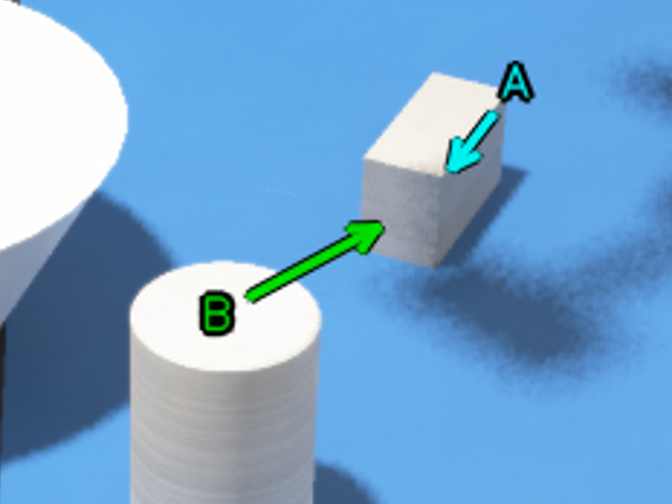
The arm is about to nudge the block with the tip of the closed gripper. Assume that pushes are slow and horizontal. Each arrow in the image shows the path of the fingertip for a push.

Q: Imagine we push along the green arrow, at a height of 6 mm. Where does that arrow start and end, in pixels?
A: From [250, 296] to [377, 227]

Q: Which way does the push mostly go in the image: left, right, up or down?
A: right

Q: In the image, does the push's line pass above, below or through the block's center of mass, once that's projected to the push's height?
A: Through it

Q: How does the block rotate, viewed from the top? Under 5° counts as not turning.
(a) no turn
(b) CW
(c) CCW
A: a
